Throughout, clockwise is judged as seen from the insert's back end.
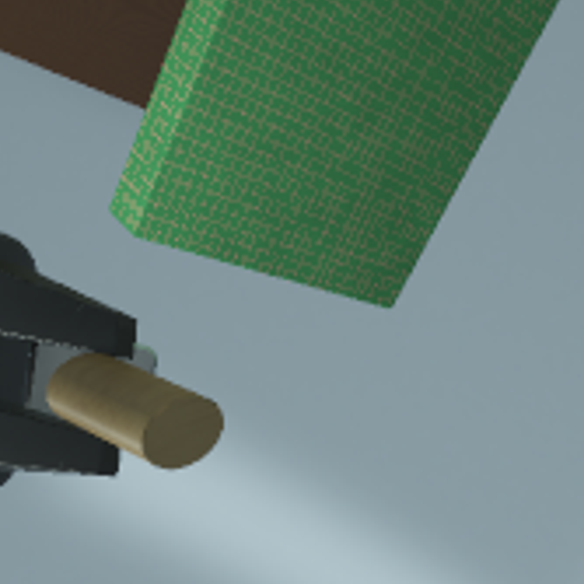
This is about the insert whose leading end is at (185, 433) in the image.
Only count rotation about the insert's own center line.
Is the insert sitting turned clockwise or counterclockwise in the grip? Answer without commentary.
clockwise
